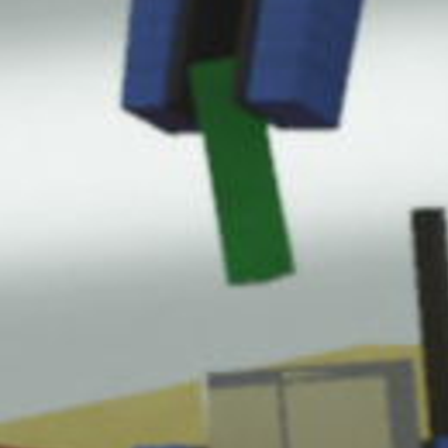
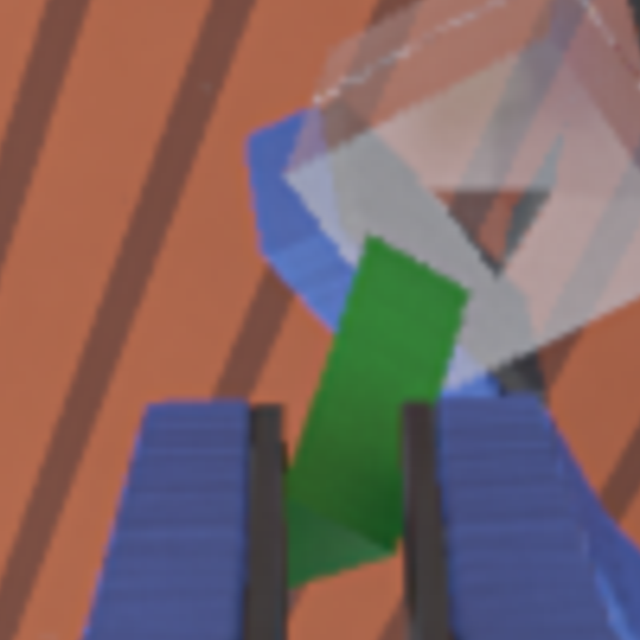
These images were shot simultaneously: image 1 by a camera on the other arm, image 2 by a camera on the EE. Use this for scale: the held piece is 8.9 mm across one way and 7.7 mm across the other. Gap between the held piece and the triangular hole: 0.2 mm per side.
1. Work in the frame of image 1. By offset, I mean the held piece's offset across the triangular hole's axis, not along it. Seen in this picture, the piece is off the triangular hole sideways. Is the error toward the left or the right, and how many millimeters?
Toward the left, 4.1 mm
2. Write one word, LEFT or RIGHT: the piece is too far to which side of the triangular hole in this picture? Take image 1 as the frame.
LEFT
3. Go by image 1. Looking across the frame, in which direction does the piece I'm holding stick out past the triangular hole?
To the left.
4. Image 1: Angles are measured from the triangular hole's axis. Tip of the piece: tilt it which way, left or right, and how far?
6° to the left
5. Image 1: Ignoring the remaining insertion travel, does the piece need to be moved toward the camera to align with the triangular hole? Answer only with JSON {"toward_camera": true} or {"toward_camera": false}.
{"toward_camera": true}
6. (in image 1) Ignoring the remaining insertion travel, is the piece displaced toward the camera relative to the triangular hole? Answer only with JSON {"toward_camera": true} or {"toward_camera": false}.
{"toward_camera": false}
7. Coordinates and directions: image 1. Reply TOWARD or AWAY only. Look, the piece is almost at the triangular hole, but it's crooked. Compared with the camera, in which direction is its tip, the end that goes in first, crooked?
AWAY
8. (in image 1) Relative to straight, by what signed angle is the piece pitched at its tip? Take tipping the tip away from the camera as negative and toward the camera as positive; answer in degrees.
-4°
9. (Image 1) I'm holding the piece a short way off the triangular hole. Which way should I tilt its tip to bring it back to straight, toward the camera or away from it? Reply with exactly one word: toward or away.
toward
